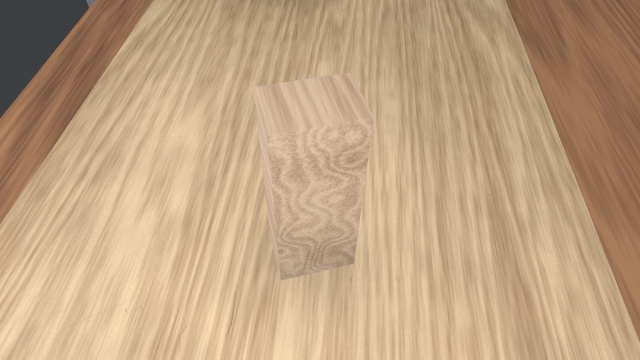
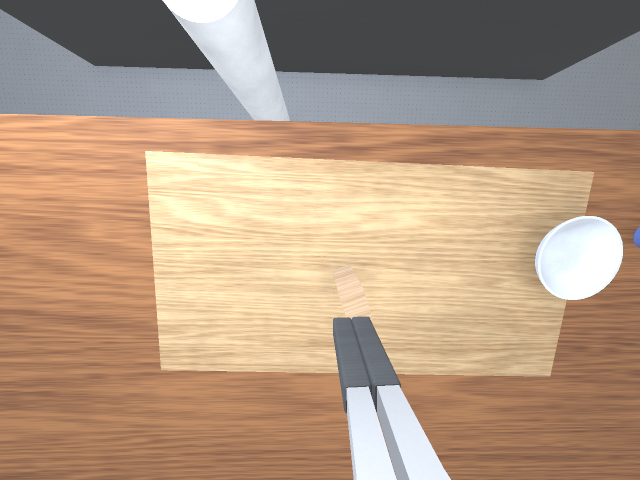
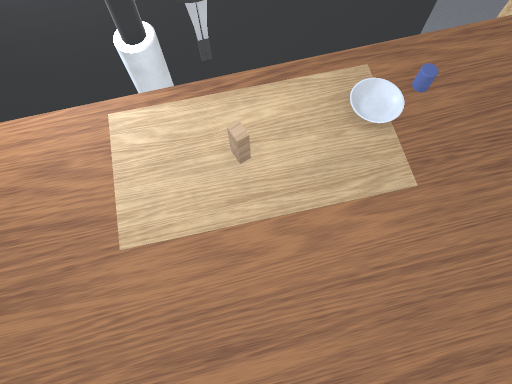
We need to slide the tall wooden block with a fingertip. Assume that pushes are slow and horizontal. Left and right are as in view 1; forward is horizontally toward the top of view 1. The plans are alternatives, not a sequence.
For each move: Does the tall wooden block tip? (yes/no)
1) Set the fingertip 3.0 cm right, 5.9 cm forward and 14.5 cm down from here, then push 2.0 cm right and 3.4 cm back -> yes
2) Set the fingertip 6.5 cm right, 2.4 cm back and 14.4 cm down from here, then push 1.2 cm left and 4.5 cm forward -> yes
